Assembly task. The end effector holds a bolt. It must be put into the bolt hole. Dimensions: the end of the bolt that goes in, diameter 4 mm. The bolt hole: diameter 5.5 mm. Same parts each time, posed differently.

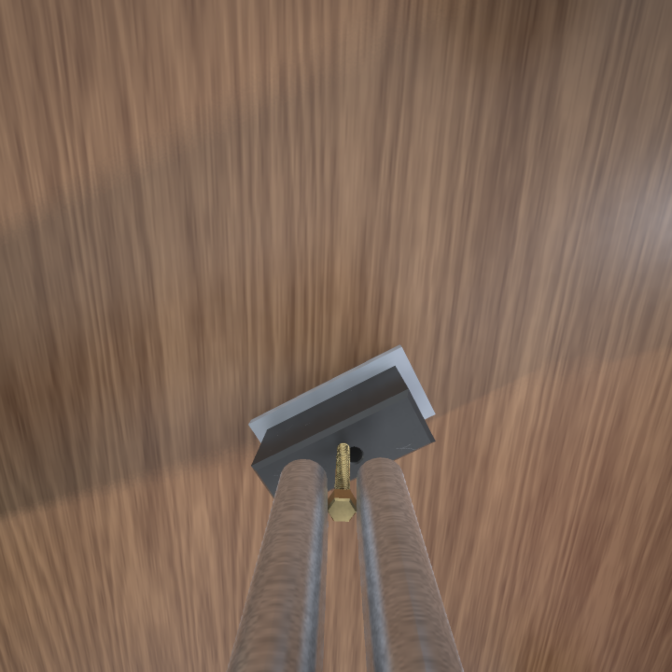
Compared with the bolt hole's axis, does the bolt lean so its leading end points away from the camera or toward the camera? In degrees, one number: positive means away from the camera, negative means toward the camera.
0
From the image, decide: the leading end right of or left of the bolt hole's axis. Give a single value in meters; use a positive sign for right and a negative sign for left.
-0.0031
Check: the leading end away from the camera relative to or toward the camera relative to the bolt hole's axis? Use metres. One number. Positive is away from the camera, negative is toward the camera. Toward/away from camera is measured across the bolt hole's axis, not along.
-0.0028
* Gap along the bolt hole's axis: 0.0002 m

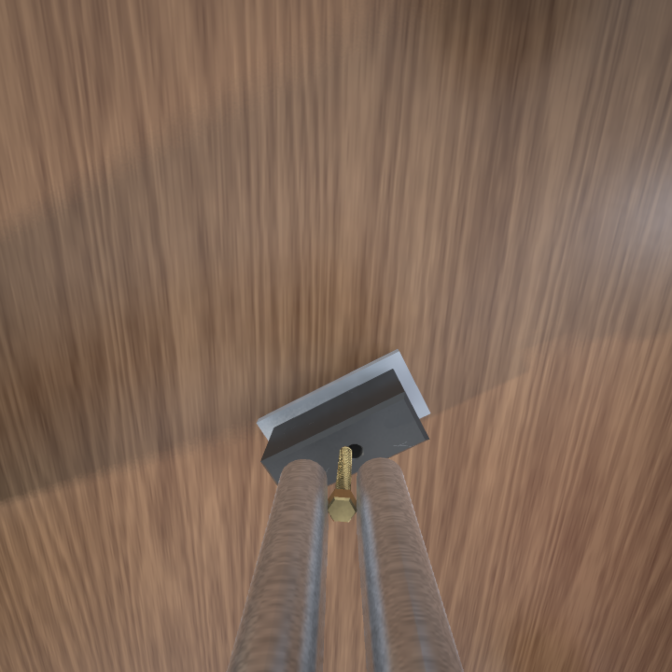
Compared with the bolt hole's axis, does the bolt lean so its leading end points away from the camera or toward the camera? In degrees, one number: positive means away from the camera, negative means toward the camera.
+4
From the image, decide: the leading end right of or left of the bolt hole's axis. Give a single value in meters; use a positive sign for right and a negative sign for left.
-0.0028
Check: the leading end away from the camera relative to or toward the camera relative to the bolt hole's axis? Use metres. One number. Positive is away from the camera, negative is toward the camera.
-0.0059
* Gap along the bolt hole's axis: 0.0080 m

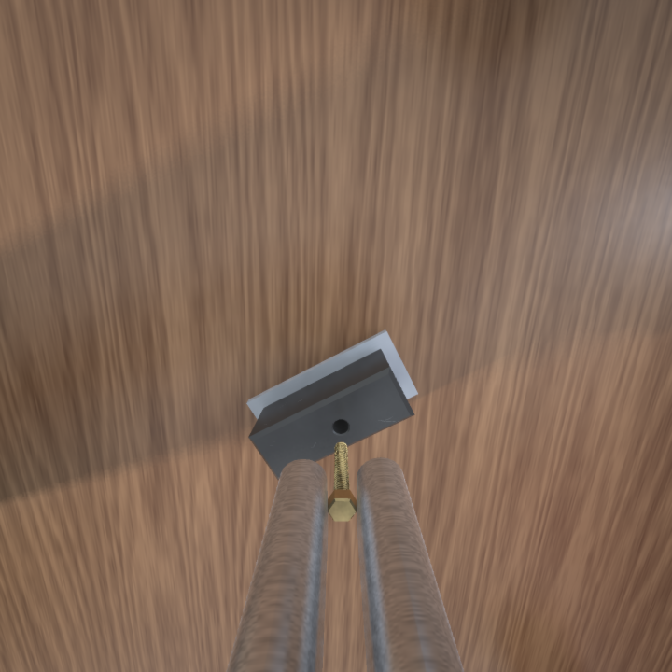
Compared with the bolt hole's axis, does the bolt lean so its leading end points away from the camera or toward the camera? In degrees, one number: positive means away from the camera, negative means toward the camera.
0
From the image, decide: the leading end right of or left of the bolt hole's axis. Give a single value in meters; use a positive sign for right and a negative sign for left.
0.0000
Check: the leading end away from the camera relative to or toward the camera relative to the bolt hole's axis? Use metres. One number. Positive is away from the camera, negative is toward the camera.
0.0000
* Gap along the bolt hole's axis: 0.0114 m

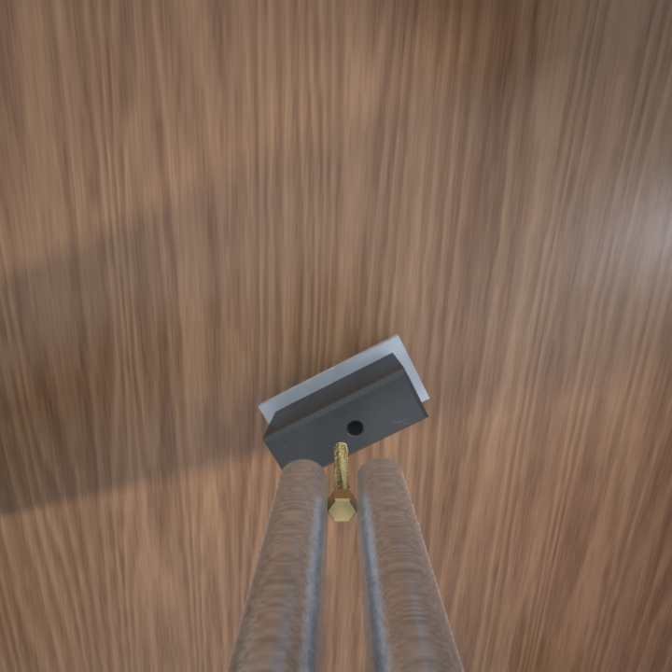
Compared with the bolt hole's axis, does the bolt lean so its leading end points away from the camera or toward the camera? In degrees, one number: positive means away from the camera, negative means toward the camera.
-3
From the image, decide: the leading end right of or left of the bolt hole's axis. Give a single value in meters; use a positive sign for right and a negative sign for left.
-0.0049
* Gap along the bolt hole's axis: 0.0114 m

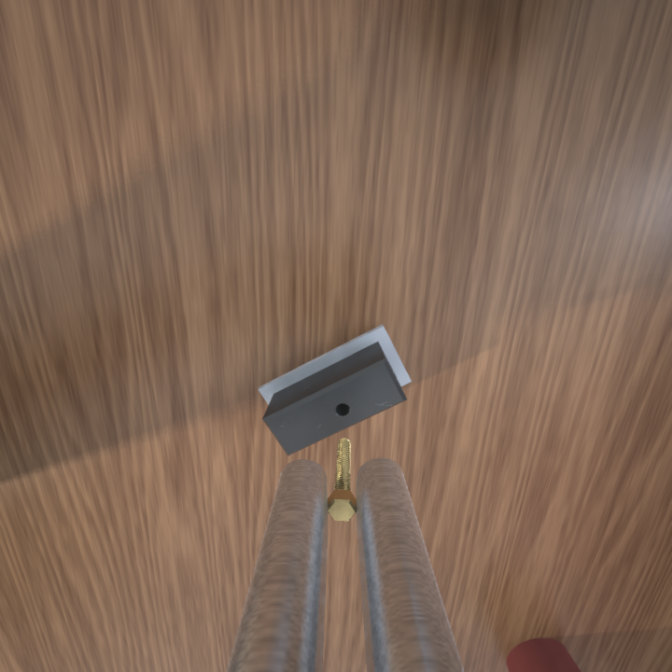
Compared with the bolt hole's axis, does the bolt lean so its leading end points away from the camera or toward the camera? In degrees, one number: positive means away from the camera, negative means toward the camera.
-2
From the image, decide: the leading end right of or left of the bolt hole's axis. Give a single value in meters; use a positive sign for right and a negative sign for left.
+0.0002
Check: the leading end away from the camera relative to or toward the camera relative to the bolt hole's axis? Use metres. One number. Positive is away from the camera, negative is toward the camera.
-0.0042
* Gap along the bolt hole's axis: 0.0265 m

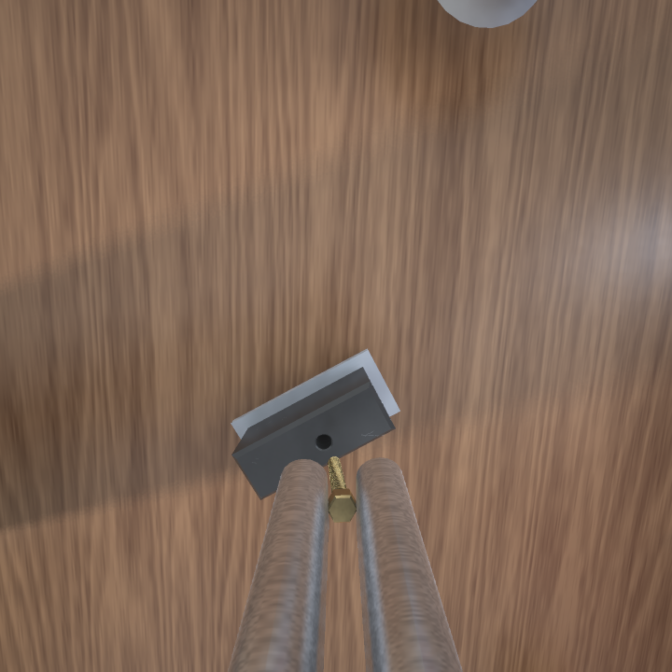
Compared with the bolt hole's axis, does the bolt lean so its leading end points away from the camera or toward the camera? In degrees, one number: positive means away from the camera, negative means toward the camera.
+6
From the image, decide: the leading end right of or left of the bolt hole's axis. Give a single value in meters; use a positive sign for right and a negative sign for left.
+0.0033
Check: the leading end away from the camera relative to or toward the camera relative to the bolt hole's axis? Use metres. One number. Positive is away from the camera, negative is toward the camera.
0.0000
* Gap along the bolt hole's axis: 0.0129 m

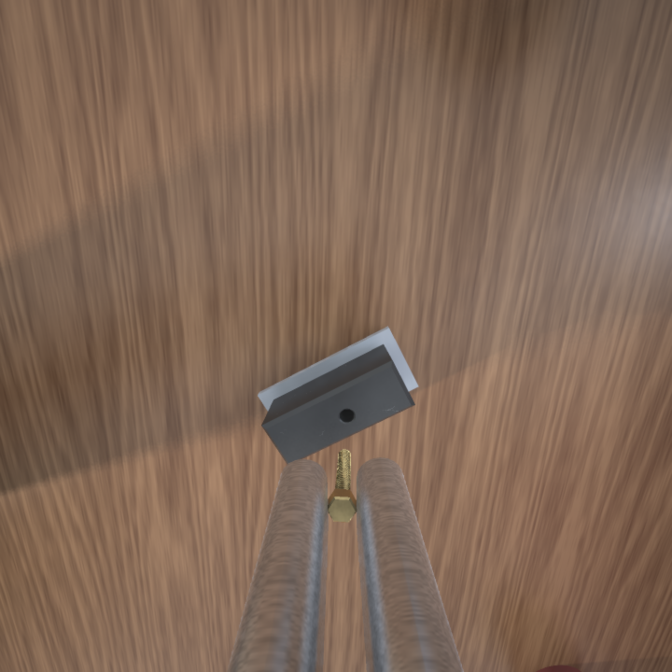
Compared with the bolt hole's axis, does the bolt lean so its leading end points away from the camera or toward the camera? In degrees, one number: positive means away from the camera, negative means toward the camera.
+7
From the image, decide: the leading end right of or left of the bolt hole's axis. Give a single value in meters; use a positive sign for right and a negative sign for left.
-0.0014
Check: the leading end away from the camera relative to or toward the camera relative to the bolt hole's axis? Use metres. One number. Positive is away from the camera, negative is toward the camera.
+0.0019
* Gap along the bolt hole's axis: 0.0200 m

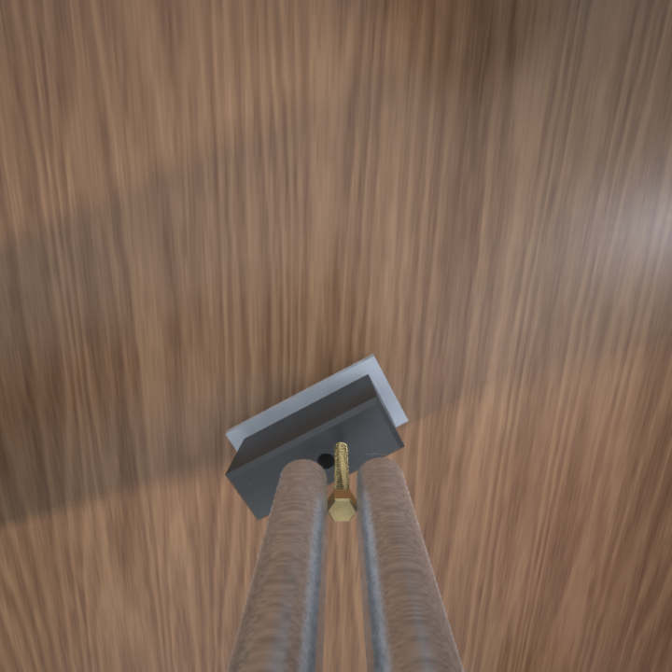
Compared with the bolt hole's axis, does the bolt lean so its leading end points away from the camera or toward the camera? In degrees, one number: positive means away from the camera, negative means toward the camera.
-3
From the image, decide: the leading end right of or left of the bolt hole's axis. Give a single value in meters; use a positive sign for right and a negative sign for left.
+0.0049
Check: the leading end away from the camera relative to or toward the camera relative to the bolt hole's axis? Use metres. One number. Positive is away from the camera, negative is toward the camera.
-0.0066
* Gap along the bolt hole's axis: 0.0027 m
